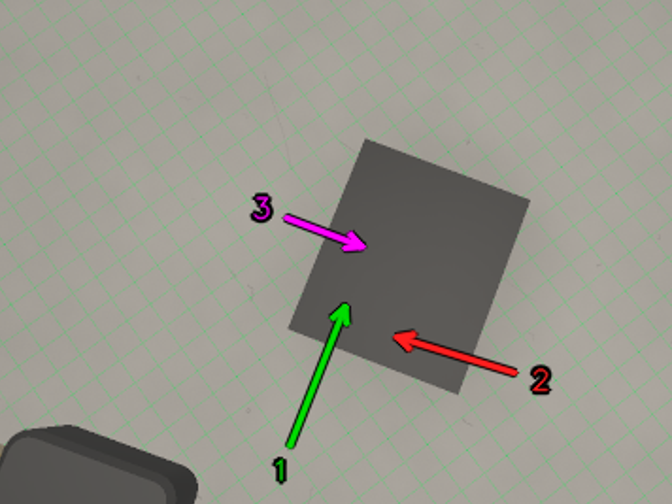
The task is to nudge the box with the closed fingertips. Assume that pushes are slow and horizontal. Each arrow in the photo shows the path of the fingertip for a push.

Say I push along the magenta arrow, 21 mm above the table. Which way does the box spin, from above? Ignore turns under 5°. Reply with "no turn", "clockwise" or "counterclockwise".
no turn
